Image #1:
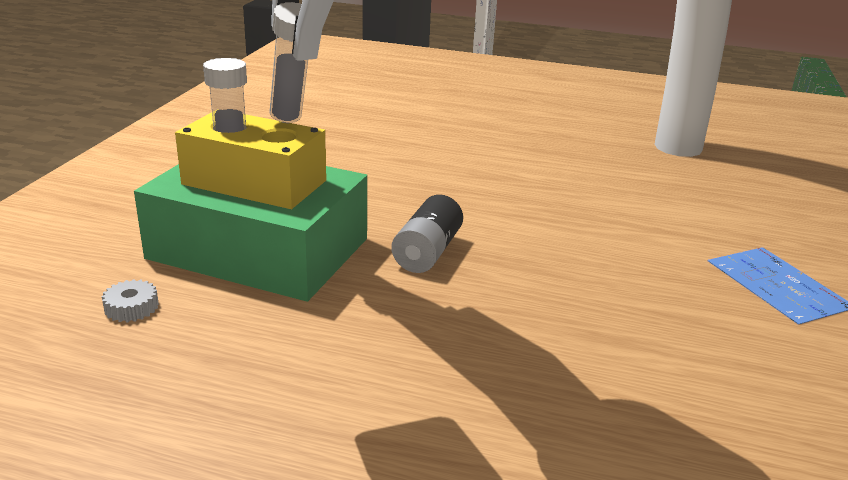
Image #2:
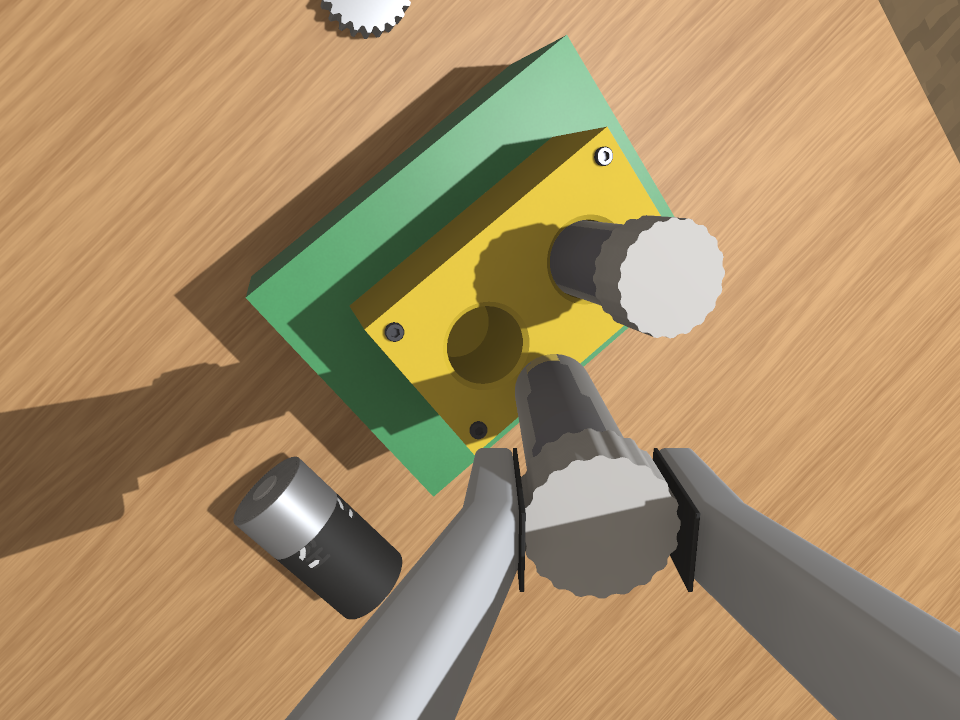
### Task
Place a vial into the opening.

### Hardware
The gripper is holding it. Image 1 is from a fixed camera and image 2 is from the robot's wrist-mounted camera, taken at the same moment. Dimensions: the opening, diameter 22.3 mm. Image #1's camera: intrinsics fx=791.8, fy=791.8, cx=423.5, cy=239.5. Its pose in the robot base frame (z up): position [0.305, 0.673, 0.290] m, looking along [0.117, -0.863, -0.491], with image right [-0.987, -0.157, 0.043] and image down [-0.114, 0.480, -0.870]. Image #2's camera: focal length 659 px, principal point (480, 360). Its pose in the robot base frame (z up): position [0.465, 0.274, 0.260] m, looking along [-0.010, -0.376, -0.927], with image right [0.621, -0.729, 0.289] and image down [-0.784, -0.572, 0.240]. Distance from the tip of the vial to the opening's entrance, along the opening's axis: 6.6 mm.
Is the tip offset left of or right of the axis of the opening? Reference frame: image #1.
right
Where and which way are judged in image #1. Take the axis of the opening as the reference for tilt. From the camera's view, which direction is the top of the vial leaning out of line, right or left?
Right
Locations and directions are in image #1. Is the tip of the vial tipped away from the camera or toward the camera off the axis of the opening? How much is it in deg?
away, 15°
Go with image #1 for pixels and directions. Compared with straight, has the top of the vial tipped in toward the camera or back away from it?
It has tipped 15 degrees in toward the camera.
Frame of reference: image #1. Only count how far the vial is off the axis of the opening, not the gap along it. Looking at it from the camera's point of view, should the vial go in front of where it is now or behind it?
front
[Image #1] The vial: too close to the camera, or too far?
Too far
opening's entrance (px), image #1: (278, 135)
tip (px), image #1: (285, 114)
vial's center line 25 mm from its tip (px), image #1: (288, 83)
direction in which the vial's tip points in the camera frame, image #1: [-0.20, 0.71, 0.68]
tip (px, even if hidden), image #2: (553, 390)
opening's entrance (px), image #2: (487, 346)
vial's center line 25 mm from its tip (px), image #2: (563, 421)
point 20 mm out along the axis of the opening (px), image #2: (511, 364)
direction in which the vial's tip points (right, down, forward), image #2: [0.00, -0.26, 0.96]
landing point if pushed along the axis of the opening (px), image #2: (544, 383)
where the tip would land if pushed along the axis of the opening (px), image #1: (285, 123)
